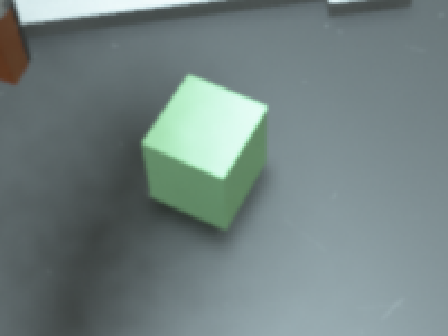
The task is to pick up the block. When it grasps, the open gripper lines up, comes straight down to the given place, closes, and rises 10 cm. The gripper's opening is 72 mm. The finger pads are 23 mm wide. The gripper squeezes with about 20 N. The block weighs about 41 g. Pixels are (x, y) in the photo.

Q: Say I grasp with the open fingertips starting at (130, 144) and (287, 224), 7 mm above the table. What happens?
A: It's held firmly, and lifts cleanly.
